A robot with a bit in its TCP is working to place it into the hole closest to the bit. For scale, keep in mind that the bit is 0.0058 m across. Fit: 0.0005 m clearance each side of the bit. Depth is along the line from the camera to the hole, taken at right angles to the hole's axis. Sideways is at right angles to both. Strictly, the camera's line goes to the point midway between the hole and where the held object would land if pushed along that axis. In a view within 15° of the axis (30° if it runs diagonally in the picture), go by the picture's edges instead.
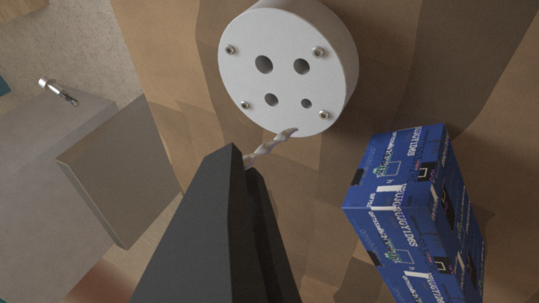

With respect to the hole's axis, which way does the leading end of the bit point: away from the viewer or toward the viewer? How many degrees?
away, 2 deg

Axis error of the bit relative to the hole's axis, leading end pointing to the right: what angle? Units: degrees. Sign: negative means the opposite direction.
15

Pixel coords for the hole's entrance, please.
[306, 103]

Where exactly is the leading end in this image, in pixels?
[294, 129]

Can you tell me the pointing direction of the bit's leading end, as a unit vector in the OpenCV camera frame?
[0.63, -0.45, 0.63]

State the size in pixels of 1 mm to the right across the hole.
1.7

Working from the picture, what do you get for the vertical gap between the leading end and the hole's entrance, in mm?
23.6 mm

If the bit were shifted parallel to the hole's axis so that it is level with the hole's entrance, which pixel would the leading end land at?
[311, 105]

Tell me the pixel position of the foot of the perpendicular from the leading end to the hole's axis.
[289, 127]
